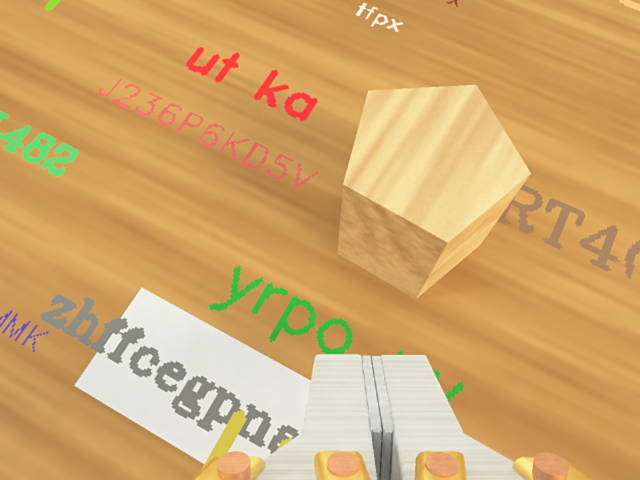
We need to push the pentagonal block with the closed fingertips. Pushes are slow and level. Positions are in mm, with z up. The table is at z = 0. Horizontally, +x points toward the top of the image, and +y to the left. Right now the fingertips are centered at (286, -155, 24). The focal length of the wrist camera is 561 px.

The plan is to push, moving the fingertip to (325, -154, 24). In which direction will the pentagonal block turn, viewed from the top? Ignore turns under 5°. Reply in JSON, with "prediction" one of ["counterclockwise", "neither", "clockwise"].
{"prediction": "clockwise"}

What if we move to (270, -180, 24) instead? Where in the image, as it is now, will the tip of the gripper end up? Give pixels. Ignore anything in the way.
(507, 465)

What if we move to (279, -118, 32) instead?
(172, 416)

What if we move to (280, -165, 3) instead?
(407, 419)
